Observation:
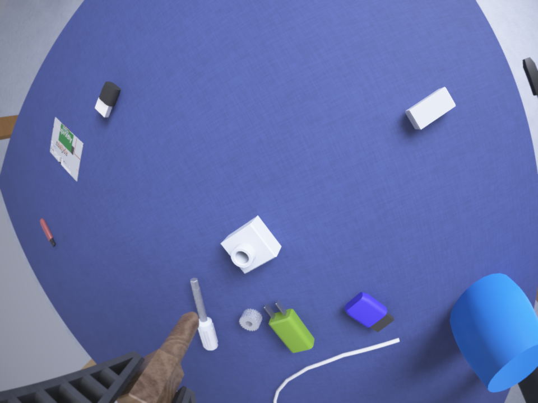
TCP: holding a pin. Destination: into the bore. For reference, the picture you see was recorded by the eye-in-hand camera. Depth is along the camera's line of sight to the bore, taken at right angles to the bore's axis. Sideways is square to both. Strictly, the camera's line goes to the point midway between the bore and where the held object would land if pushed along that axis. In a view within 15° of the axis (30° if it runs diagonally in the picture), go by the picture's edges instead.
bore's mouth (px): (241, 258)
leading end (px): (192, 316)
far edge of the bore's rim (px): (238, 262)
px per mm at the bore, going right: 1.3
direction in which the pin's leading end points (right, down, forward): [-0.01, -0.04, 1.00]
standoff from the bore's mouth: 71.5 mm
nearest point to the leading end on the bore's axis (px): (194, 321)
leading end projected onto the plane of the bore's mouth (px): (240, 254)

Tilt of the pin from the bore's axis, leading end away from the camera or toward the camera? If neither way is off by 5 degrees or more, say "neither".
away

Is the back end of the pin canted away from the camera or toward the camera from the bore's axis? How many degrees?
toward, 21 degrees

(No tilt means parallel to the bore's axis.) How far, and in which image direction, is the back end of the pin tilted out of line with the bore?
4° to the right

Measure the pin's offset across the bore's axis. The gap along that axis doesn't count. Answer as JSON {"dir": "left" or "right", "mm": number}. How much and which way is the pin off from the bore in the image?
{"dir": "left", "mm": 2.4}

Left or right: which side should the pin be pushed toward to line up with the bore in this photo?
right

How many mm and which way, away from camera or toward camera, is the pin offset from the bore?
2.4 mm toward the camera.

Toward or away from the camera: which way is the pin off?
Toward the camera
